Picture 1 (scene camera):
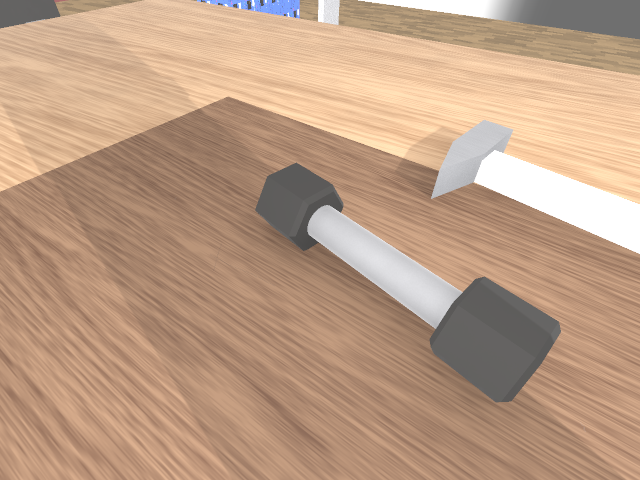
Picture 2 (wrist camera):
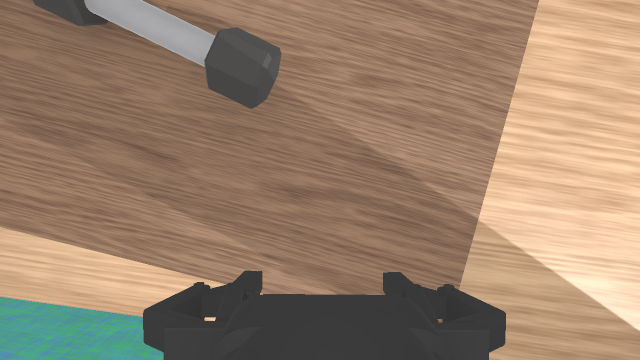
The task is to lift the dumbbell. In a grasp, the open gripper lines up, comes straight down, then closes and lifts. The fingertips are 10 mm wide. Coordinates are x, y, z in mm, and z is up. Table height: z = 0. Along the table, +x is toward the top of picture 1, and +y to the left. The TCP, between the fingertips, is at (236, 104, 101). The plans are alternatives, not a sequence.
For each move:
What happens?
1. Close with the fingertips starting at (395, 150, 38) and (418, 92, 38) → It slips out as the fingers close.
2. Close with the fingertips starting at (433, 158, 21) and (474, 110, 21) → A finger hits the dumbbell on the way in.
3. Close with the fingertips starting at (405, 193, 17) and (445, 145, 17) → It's held firmly, and lifts cleanly.
